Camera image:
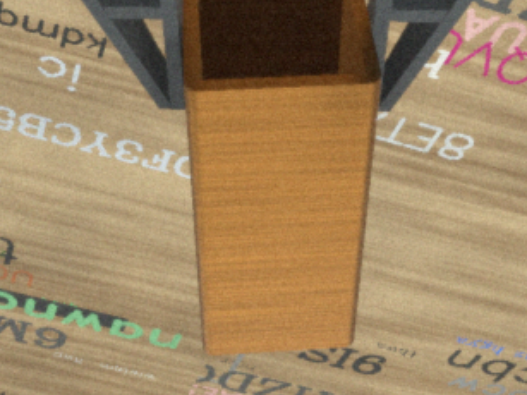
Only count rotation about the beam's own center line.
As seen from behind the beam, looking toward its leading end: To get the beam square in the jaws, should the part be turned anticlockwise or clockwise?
clockwise
